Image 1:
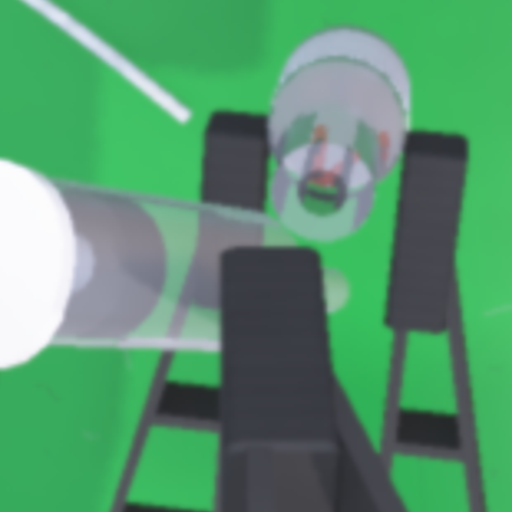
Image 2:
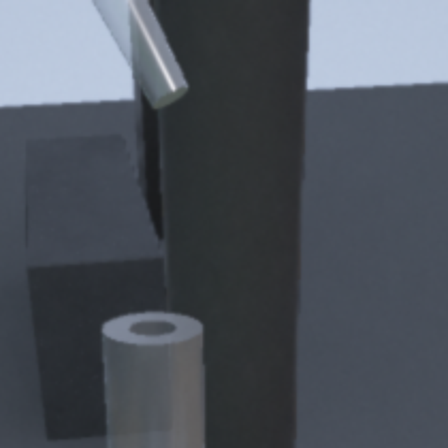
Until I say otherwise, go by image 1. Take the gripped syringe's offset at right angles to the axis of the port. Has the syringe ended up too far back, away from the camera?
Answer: Yes
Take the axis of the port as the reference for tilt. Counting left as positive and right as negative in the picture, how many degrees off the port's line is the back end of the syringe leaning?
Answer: 30°
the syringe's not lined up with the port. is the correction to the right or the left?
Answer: to the left
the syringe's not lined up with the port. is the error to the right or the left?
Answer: to the right
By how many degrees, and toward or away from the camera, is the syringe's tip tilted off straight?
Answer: 19 degrees, away from the camera.
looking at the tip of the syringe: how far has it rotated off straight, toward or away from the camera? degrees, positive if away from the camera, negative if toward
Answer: +19°
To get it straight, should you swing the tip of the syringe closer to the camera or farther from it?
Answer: closer
